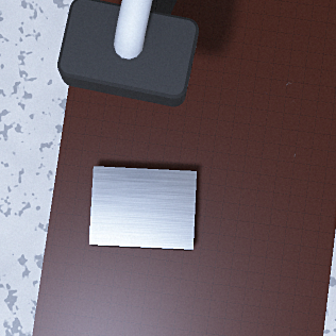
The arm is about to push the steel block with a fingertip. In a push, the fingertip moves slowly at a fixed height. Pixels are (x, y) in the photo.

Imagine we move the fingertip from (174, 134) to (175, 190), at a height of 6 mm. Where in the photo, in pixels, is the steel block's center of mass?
(143, 209)

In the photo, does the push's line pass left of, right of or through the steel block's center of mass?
Right of it

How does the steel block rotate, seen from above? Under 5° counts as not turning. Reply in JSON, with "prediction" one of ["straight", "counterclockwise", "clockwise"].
{"prediction": "clockwise"}
